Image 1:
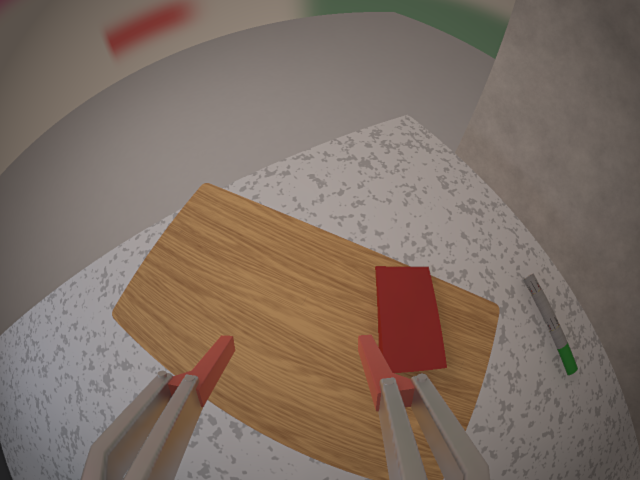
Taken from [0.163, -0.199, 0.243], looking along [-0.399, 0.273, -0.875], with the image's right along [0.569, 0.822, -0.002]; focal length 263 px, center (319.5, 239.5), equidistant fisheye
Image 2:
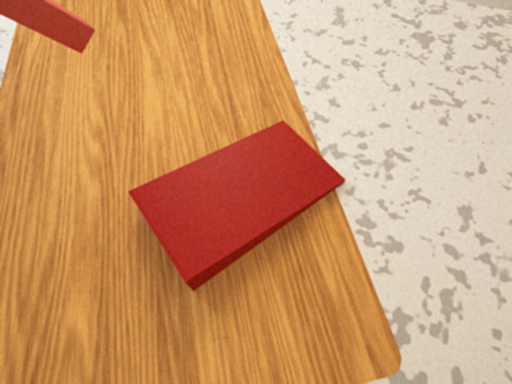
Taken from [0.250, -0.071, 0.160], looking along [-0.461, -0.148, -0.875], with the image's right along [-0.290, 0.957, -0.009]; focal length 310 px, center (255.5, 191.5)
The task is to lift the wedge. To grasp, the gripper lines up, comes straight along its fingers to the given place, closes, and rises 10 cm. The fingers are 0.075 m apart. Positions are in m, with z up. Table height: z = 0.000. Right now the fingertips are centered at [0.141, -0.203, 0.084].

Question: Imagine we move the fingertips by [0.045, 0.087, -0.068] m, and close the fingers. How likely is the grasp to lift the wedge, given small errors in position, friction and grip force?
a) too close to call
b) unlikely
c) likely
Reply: a

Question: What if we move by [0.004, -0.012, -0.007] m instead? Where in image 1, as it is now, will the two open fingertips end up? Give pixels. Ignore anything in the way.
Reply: [224, 359] and [344, 360]

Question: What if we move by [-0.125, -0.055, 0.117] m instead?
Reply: [32, 144] and [108, 110]
